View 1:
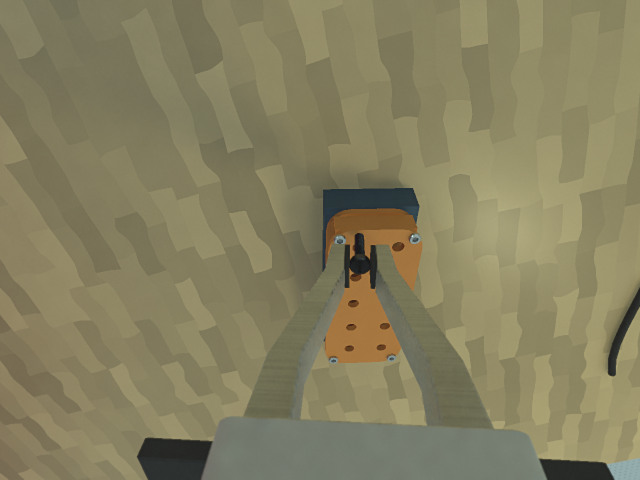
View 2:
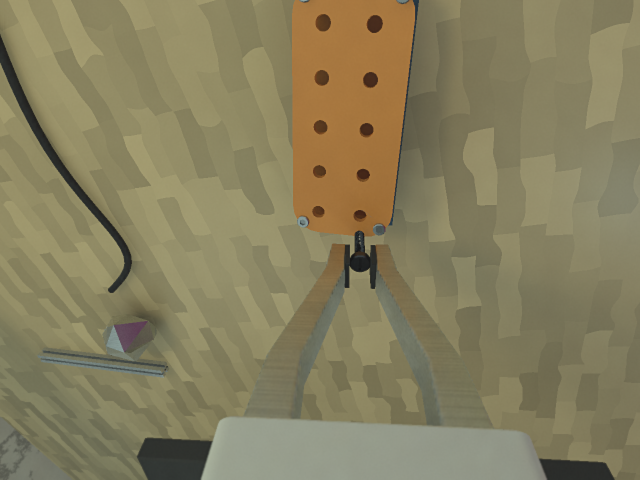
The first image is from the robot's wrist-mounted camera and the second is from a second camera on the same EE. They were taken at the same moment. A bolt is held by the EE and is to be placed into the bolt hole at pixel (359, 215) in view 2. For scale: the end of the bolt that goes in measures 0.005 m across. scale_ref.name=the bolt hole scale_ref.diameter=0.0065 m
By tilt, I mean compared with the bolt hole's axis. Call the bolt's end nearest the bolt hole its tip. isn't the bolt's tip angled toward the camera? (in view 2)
yes
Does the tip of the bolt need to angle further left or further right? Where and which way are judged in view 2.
Further right
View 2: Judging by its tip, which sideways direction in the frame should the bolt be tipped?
Right
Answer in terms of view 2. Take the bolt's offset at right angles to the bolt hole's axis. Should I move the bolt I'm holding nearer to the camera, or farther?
I should move it nearer.
